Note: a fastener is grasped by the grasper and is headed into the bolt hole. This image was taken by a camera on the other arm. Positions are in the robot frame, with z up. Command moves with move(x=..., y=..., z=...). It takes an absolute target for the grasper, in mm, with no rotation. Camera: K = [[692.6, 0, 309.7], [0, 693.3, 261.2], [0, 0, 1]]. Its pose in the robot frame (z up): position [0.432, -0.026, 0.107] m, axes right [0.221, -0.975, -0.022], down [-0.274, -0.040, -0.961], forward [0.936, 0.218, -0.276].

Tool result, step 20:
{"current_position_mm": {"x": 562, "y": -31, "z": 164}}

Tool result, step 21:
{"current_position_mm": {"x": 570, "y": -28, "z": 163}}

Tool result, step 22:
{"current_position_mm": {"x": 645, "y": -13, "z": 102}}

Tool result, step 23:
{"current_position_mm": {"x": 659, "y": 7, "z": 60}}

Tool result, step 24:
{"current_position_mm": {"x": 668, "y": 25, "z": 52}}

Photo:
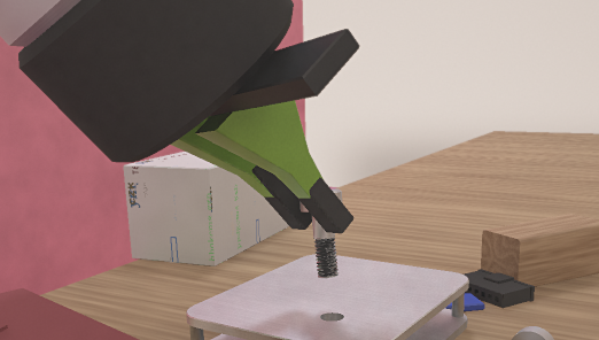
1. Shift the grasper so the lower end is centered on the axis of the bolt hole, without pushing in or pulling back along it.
move(x=660, y=22, z=52)
